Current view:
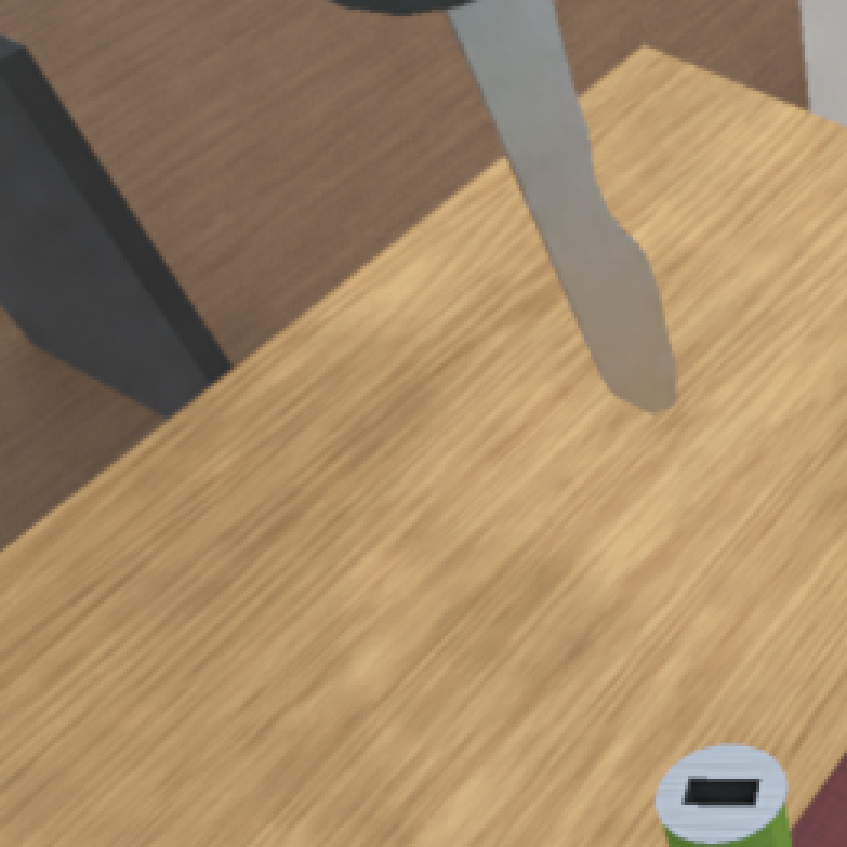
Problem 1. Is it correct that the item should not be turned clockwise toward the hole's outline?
No
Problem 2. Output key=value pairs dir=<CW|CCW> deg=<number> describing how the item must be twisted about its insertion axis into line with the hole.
dir=CW deg=31
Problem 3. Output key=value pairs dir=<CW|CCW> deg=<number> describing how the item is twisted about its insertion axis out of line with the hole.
dir=CCW deg=31
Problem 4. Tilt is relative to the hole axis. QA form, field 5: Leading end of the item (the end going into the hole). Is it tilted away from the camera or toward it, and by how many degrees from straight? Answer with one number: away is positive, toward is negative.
6°
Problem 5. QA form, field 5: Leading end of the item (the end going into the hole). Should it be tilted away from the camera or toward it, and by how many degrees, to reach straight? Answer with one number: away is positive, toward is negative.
-6°
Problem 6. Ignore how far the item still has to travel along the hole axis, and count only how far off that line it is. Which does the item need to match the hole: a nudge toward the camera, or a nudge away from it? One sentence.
It needs a nudge toward the camera.
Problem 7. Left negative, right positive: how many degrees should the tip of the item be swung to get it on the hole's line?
-9°
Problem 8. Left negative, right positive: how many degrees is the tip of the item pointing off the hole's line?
9°
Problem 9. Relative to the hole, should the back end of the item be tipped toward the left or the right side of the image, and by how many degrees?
Toward the right side, 9 degrees
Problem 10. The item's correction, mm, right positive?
-1.1 mm
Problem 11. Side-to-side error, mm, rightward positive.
1.1 mm
